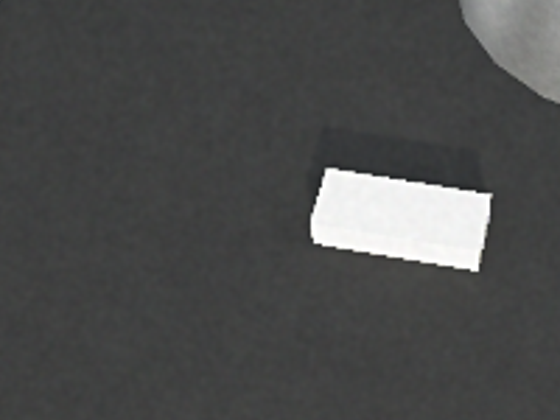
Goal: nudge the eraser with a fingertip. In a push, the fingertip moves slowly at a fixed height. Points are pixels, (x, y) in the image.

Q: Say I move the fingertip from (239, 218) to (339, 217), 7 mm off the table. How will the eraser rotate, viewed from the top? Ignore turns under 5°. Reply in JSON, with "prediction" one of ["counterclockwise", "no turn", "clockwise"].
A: {"prediction": "no turn"}
